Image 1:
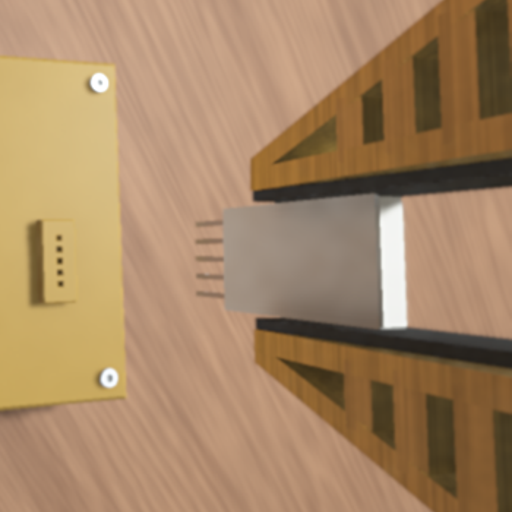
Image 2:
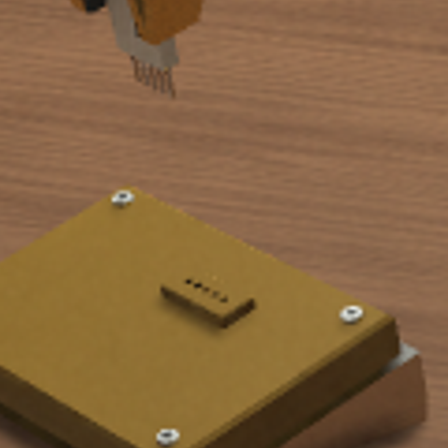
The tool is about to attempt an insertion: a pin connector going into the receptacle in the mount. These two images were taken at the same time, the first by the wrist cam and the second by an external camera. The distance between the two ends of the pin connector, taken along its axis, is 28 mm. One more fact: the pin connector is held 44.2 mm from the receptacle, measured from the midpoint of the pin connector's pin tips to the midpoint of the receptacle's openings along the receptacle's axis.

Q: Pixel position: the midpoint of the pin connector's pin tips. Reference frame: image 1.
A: [197, 258]
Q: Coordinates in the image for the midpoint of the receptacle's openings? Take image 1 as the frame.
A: [59, 261]
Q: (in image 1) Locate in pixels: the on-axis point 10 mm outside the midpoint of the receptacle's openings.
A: [82, 261]
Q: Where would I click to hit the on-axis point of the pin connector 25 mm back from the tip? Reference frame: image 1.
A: [361, 260]
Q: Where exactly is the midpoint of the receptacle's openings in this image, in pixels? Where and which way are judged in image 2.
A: [206, 290]
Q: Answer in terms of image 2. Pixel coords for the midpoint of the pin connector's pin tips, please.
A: [156, 89]
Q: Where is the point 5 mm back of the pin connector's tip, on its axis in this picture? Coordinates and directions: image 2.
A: [150, 65]
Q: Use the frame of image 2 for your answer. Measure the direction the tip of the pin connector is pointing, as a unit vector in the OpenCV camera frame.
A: [0.20, 0.81, 0.55]
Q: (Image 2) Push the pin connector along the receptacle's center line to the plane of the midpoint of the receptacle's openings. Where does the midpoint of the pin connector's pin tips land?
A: [201, 289]
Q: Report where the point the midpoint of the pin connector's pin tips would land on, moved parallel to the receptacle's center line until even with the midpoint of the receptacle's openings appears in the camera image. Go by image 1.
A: [57, 257]
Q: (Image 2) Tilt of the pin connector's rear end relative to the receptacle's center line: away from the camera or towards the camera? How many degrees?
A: 0°
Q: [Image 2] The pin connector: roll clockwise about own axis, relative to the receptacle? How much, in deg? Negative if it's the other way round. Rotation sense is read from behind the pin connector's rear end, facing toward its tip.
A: 2
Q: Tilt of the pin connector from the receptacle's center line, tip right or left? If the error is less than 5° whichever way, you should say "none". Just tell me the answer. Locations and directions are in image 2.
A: none
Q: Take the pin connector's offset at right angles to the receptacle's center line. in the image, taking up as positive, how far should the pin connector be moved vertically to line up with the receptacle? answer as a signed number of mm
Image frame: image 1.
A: -0.9 mm
